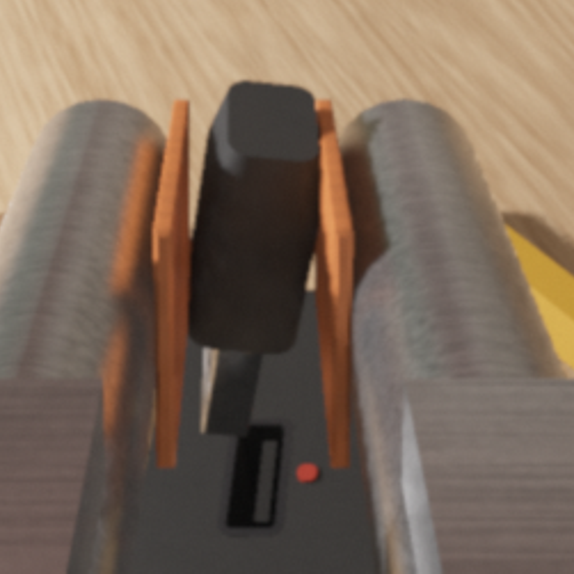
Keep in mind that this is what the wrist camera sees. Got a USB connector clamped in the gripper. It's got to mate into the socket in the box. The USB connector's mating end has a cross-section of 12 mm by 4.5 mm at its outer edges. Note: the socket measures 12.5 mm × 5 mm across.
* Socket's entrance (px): (256, 474)
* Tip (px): (224, 388)
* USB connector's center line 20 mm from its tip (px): (251, 237)
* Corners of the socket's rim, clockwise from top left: (239, 425), (285, 424), (274, 528), (224, 528)
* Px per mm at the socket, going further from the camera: 8.1
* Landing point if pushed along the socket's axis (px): (238, 456)
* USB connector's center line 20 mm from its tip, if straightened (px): (193, 239)
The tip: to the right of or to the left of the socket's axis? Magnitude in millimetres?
1.3 mm left
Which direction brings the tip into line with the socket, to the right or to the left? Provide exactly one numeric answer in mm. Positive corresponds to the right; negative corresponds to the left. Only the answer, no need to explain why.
1.3
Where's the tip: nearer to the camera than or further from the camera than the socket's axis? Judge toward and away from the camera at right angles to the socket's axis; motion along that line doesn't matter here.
Further
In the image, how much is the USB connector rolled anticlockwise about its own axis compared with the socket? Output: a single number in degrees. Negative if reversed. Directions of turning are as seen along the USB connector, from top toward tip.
7
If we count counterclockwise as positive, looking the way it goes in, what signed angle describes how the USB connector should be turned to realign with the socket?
-7°
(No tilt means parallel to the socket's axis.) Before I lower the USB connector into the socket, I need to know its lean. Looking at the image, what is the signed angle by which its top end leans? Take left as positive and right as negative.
-15°
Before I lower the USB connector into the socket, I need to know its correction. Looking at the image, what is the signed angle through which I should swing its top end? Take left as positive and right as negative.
15°
